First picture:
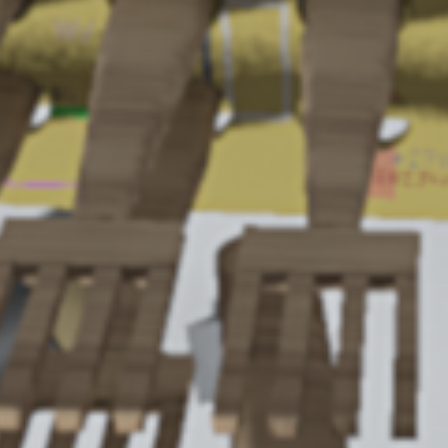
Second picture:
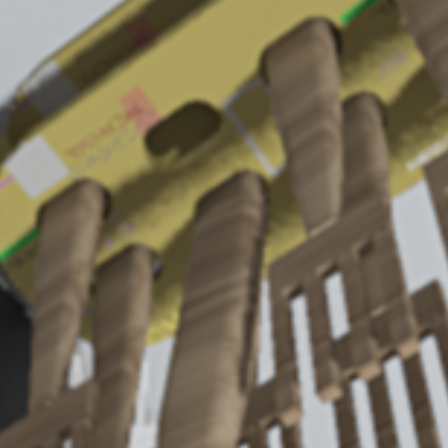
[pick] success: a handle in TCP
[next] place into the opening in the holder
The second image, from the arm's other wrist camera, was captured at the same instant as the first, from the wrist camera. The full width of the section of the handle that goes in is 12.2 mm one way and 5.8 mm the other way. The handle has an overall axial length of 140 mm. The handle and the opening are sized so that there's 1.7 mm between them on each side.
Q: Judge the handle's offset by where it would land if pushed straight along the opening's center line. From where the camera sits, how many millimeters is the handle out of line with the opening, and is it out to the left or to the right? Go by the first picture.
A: 9.6 mm, to the left
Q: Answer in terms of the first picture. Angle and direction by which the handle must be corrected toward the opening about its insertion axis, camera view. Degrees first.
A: 4° counterclockwise
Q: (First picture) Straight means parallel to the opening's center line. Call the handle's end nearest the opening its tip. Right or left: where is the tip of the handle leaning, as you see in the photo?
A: left
